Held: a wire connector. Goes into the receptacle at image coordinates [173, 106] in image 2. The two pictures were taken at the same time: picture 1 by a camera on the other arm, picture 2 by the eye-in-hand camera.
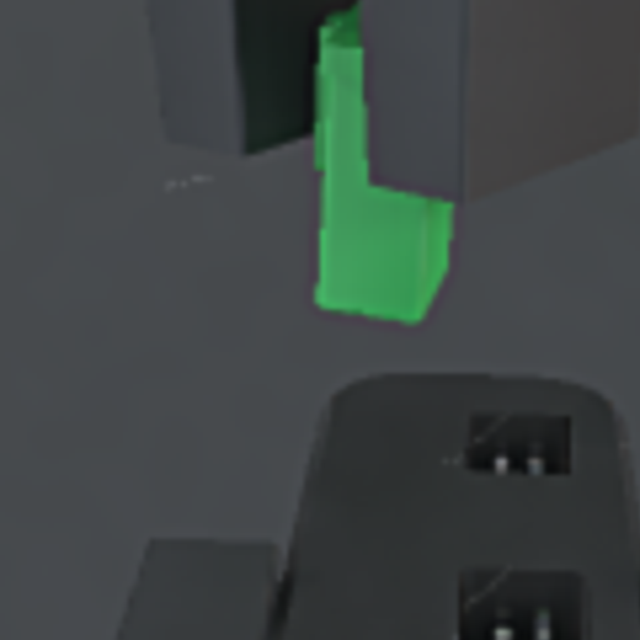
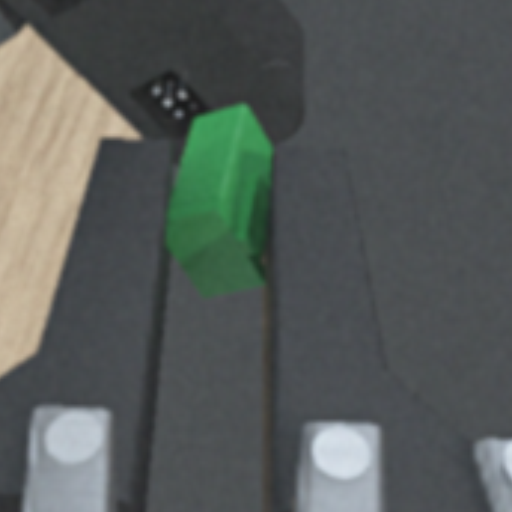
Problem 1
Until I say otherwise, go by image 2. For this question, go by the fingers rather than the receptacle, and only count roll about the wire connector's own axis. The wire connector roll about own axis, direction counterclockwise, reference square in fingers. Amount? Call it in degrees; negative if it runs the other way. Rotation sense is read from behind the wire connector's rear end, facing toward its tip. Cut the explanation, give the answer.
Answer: +29
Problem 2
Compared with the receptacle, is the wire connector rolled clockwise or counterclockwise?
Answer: clockwise
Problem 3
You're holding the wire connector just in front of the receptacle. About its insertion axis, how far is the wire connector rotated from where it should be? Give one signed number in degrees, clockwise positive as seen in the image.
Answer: +9°
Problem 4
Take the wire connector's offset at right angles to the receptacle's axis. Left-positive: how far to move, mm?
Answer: 8.8 mm
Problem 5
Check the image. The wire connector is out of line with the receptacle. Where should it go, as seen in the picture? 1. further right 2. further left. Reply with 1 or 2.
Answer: 2
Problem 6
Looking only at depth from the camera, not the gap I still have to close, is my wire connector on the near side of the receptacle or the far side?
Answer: It's on the near side.
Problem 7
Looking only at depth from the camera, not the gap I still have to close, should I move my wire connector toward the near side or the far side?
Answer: Toward the far side.
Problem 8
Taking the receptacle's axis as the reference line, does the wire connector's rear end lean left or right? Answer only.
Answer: left
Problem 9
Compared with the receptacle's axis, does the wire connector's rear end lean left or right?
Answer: left
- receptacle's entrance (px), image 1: (520, 442)
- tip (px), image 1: (383, 287)
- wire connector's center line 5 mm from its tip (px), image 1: (388, 223)
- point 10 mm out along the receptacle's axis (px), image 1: (525, 312)
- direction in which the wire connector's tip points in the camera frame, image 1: [-0.07, 0.90, 0.44]
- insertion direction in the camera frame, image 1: [-0.02, 0.94, 0.34]
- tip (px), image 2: (238, 141)
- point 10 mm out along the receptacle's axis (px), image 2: (165, 158)
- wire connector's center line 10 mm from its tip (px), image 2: (224, 196)
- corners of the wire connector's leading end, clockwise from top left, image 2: (192, 117), (246, 101), (282, 164), (230, 178)
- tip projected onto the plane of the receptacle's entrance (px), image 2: (242, 83)
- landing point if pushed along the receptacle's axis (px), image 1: (381, 427)
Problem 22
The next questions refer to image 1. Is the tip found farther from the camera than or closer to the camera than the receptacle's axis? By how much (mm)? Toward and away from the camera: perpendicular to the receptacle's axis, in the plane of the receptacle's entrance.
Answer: 2.0 mm farther
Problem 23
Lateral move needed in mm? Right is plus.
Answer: 10.2 mm
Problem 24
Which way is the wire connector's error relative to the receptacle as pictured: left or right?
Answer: Left
